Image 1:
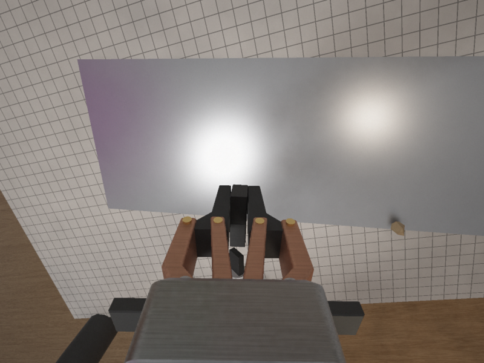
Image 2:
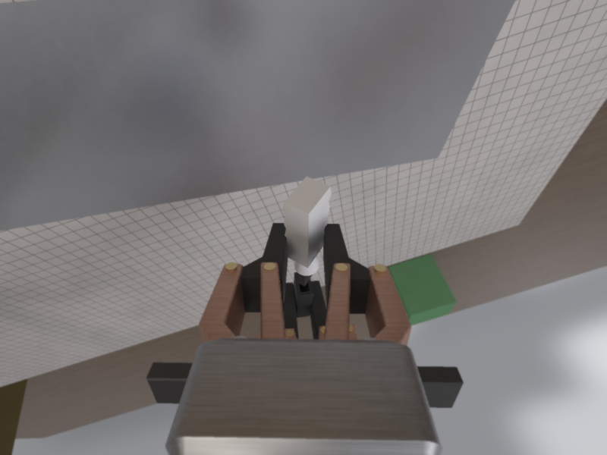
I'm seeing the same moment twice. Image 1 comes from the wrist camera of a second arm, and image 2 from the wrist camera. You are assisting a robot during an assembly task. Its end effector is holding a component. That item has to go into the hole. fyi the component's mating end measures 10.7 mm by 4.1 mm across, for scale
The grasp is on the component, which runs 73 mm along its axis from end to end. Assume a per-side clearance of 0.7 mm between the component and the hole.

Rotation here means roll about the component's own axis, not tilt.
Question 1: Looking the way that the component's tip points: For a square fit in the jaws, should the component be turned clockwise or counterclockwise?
Counterclockwise
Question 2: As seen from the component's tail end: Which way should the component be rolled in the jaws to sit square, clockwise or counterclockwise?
Counterclockwise
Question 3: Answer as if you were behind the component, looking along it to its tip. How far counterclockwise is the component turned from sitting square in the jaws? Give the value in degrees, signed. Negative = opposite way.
-31
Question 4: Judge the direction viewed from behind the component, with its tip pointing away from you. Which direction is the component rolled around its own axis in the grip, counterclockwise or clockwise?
Clockwise
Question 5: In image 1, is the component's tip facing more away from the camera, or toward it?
Toward
